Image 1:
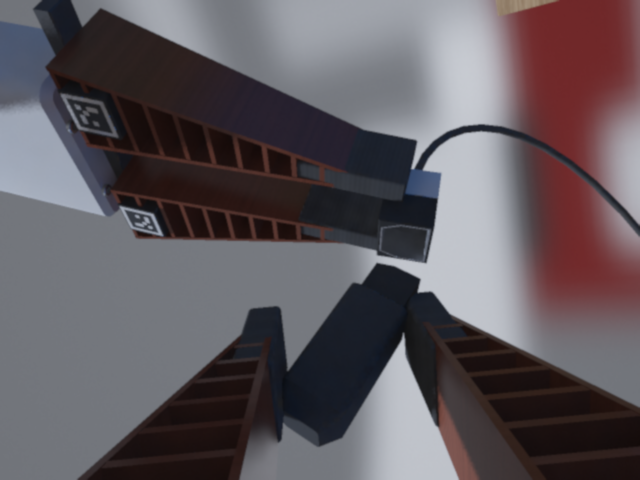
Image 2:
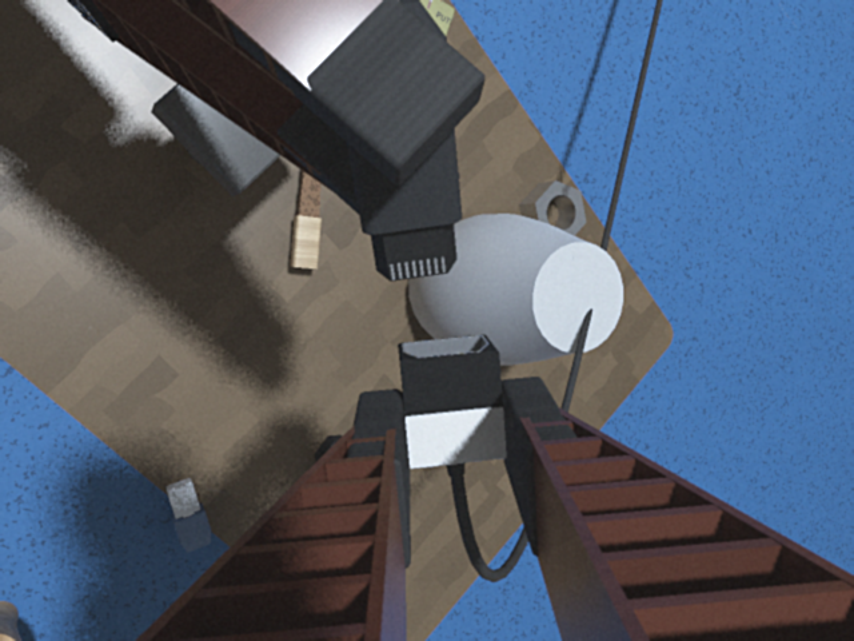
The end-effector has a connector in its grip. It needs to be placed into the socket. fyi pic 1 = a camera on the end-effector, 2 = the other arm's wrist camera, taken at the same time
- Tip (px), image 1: (396,283)
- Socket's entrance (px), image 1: (403,242)
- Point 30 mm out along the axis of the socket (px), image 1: (389,323)
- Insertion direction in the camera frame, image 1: [0.23, -0.80, 0.55]
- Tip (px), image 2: (416,263)
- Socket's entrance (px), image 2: (445,346)
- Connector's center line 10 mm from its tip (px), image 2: (410,220)
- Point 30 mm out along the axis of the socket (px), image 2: (434,209)
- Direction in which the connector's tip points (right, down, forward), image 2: [0.11, 0.85, 0.51]
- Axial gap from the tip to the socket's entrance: 19.0 mm
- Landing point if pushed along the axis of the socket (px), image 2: (424,348)
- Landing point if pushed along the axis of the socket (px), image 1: (404,234)

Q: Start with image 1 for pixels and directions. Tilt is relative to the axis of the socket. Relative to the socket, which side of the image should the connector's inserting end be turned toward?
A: Left

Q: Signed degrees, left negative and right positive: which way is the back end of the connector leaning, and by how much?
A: -20°

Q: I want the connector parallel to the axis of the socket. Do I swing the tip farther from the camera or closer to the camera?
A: Closer

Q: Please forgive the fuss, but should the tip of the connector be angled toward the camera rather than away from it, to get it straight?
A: Yes

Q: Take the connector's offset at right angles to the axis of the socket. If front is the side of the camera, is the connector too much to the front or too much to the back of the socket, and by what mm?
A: Too much to the front, 4.8 mm.

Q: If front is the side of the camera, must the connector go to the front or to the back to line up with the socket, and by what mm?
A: To the back, 4.8 mm.
